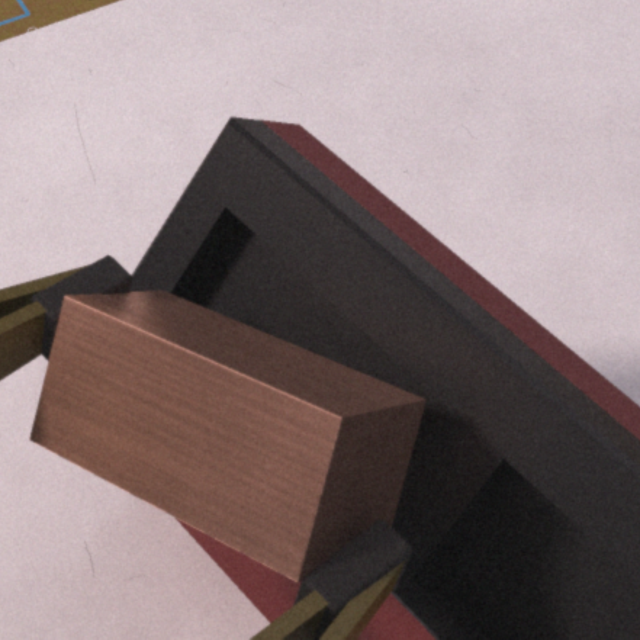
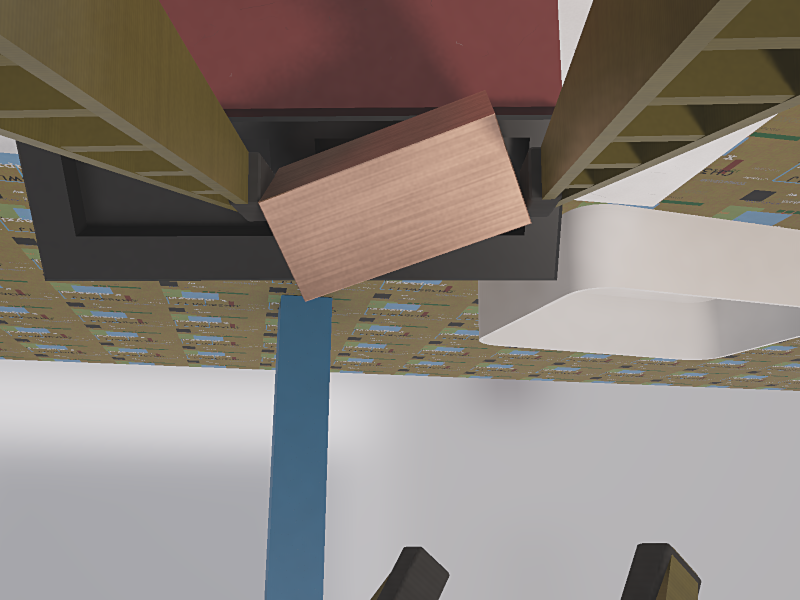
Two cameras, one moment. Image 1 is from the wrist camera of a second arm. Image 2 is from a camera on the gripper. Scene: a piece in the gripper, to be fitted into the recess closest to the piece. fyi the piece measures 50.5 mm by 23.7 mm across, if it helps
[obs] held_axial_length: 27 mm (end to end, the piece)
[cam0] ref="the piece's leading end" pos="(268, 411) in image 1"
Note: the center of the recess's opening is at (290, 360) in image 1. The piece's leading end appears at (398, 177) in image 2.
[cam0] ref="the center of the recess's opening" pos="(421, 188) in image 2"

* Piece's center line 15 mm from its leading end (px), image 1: (216, 421)
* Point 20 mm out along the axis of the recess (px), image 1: (225, 369)
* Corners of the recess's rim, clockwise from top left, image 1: (225, 206), (448, 408), (361, 526), (154, 317)
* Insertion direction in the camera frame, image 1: [0.59, 0.07, 0.81]
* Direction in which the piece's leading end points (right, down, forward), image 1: [0.59, 0.07, 0.81]
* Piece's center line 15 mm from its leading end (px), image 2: (396, 196)
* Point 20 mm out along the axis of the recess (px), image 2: (421, 213)
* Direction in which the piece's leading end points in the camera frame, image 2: [0.03, -0.41, 0.91]
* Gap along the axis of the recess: 9 mm
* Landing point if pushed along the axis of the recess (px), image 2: (399, 167)
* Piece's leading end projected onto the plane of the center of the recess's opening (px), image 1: (296, 406)

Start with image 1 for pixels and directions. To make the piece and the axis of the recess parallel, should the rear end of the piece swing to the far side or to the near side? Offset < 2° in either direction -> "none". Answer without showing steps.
none

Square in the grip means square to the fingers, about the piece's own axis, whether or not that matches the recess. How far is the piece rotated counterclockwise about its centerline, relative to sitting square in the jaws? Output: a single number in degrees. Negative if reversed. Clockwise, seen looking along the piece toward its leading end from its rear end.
+20

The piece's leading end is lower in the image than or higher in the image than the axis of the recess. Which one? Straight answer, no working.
Lower

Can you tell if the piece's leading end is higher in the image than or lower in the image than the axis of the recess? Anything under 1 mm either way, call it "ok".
Lower

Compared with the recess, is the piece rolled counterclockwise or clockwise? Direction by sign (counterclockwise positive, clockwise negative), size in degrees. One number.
+20

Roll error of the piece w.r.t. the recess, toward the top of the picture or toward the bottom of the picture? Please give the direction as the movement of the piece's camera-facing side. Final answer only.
Up
